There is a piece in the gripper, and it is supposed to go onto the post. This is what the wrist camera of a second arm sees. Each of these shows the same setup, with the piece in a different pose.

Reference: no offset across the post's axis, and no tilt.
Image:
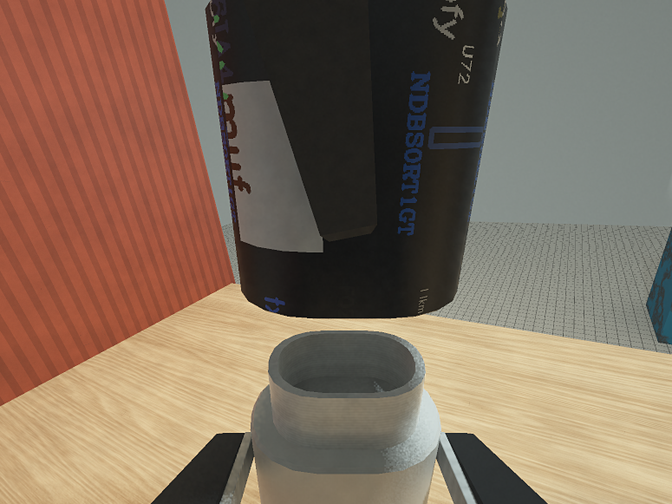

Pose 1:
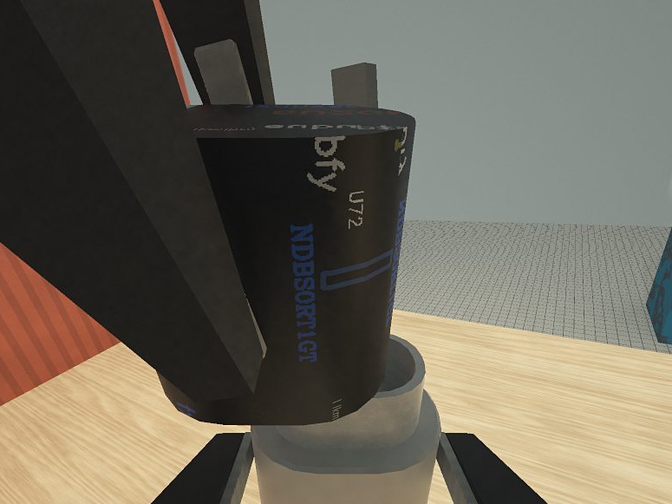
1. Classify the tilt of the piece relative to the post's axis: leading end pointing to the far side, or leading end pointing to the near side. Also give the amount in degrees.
8° to the far side
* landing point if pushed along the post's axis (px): (280, 384)
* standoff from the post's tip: 0.51 cm

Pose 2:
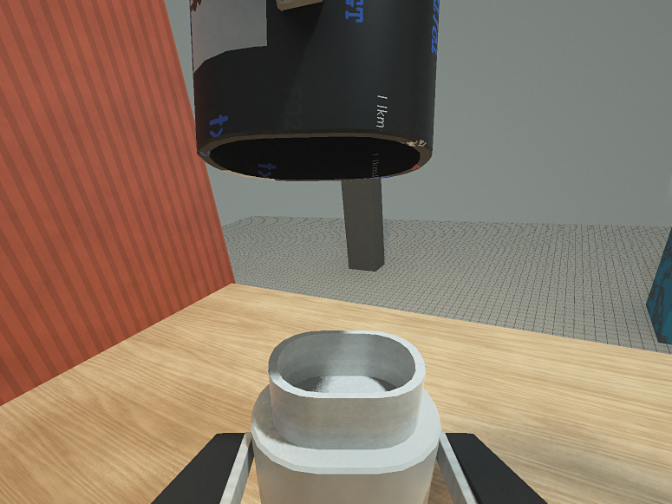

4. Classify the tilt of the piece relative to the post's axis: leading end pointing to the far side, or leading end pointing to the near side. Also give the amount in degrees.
19° to the near side
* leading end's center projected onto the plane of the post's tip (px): (319, 347)
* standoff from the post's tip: 3.06 cm

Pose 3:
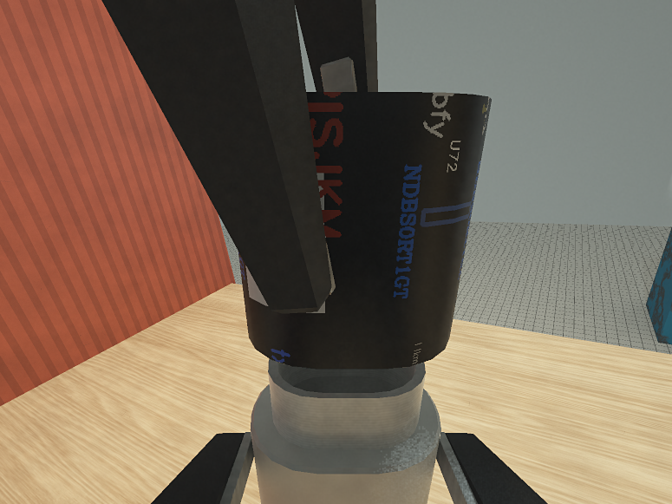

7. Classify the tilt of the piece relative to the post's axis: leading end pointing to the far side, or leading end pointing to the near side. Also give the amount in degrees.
0°
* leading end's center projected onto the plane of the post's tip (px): (347, 358)
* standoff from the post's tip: 0.66 cm
